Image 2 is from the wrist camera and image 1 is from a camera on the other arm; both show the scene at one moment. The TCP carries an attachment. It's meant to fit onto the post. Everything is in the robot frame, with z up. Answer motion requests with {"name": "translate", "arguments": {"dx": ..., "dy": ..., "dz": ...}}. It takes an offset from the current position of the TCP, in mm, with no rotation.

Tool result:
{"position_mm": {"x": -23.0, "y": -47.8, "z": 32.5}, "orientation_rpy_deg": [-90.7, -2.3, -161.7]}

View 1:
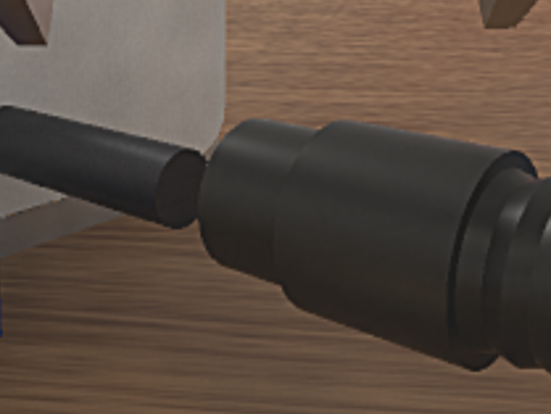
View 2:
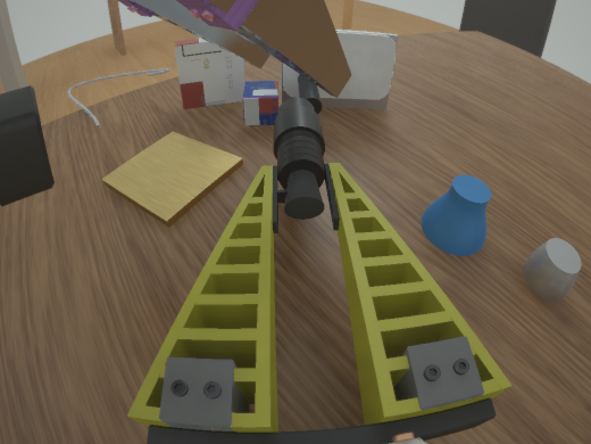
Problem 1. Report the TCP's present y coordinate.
-47.8
